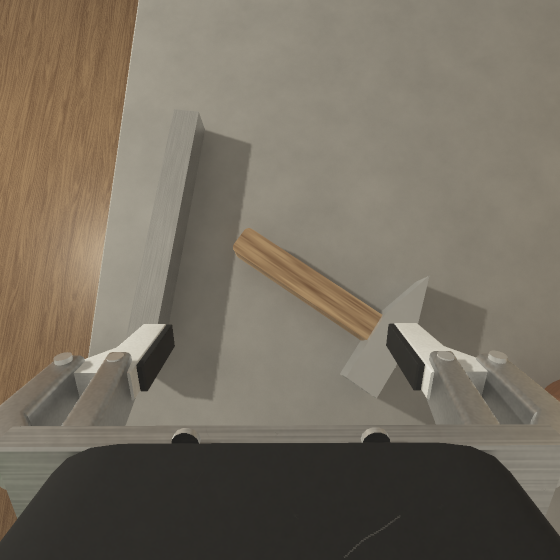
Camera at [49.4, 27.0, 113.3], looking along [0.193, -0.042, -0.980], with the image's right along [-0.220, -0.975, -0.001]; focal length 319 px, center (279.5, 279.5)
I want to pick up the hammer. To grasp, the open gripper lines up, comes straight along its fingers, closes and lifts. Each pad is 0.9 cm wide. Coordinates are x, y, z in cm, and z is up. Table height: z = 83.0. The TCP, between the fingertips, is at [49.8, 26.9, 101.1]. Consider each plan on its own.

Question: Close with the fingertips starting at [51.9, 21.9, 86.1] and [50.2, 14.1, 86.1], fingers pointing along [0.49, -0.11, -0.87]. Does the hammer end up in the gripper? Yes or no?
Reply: No

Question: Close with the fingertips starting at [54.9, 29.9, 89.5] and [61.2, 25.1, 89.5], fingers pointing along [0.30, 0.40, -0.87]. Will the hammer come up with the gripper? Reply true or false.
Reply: false
